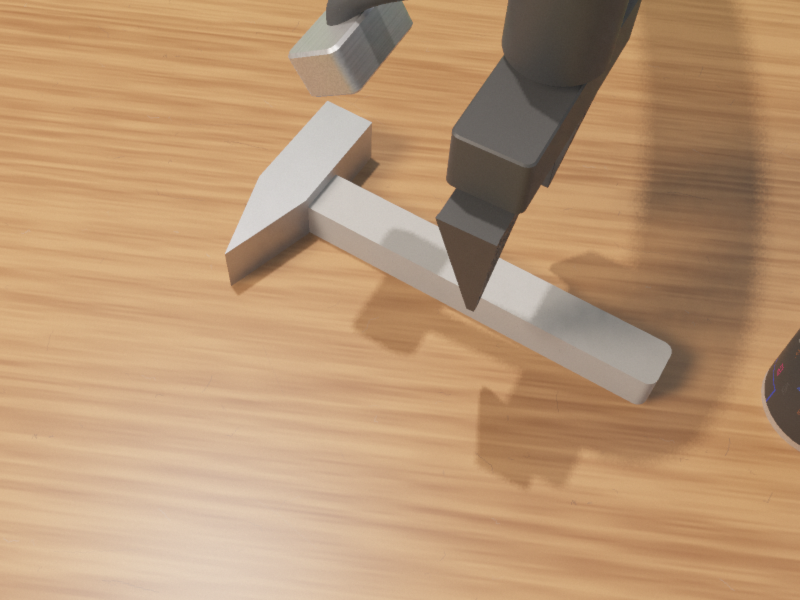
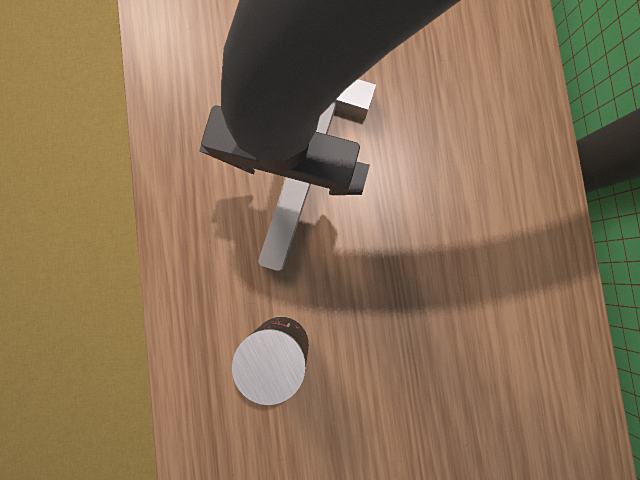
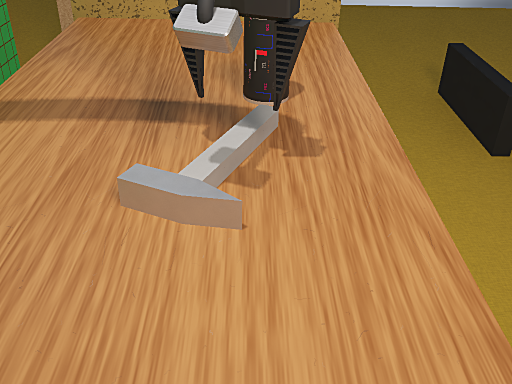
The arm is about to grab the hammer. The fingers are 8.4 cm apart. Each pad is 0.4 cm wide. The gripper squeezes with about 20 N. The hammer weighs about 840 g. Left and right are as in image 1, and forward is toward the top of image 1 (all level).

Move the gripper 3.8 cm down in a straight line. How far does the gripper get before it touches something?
All the way
